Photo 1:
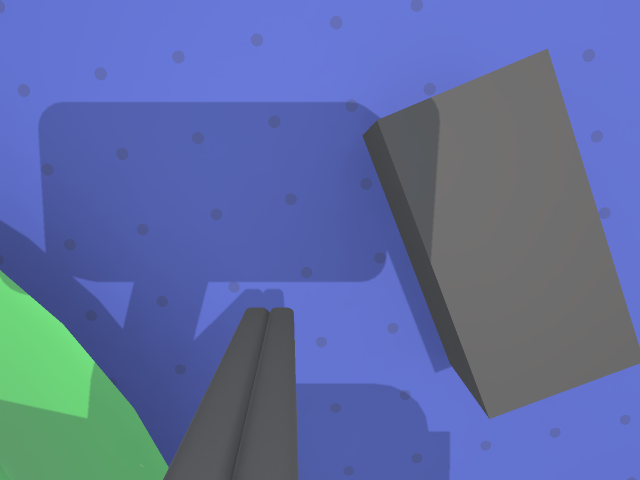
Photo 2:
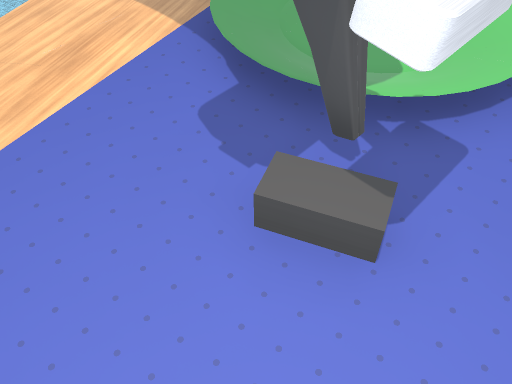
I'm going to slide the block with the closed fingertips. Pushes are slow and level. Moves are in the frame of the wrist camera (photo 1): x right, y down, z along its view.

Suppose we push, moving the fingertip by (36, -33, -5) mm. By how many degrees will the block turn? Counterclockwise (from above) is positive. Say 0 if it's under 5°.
-28
